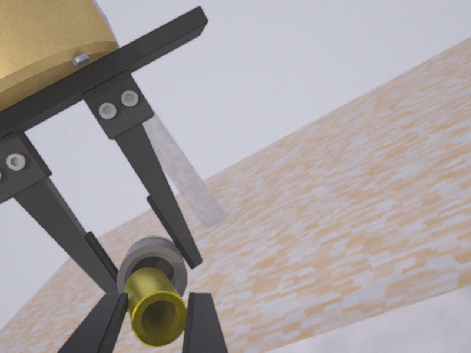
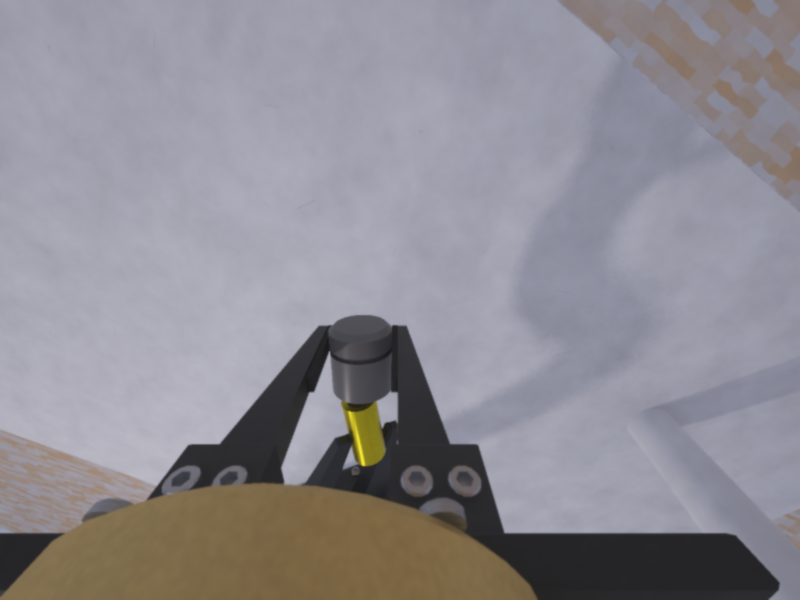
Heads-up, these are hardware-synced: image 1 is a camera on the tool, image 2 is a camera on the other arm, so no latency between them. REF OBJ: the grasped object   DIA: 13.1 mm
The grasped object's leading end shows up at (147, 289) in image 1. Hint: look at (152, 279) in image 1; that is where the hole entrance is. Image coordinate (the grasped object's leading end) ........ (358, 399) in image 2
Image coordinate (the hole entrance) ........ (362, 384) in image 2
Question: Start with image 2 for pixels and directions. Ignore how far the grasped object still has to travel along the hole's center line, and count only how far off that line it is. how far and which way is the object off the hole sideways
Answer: 1.8 mm left

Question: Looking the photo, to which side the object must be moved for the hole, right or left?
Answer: Right

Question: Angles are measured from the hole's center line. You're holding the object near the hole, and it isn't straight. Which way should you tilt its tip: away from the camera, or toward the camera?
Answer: away

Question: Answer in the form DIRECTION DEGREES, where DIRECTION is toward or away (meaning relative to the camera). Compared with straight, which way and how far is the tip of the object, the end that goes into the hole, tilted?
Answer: toward 3.3

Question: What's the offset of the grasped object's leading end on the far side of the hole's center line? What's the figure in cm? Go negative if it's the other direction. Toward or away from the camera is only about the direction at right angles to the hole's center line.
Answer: +0.06
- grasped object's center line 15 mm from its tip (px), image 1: (153, 304)
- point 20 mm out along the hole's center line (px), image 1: (151, 298)
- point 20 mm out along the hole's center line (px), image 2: (364, 429)
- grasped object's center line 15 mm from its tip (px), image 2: (364, 429)
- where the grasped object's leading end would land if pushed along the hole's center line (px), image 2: (357, 384)
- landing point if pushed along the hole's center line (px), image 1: (148, 284)
